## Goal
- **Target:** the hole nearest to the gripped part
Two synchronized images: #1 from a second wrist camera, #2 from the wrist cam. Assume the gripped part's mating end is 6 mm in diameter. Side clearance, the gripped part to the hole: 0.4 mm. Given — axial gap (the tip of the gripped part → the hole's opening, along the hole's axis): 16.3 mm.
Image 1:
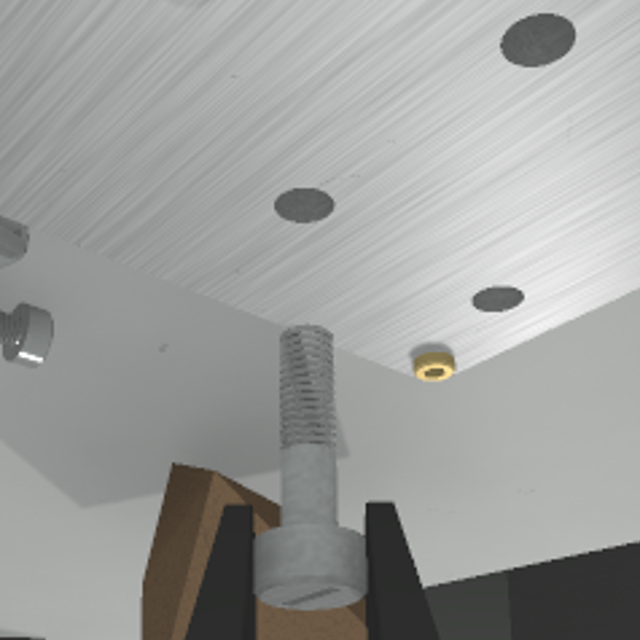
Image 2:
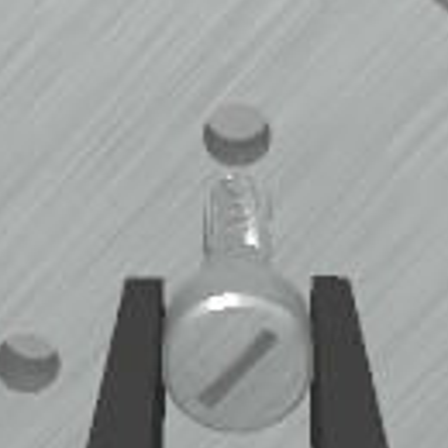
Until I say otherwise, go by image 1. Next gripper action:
It's lined up and straight, so guide it straight in.
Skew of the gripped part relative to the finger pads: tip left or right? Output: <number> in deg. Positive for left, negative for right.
0
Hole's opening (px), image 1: x=304, y=205
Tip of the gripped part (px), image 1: x=306, y=337
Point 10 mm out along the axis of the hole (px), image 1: x=305, y=285
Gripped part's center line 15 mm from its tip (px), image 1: x=308, y=466
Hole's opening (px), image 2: x=237, y=135
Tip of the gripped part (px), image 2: x=237, y=203
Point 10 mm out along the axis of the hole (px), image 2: x=237, y=175
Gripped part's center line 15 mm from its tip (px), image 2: x=237, y=280
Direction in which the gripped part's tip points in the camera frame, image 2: [-0.01, -0.26, 0.96]
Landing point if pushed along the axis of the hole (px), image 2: x=237, y=135
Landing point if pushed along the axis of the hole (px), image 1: x=304, y=205
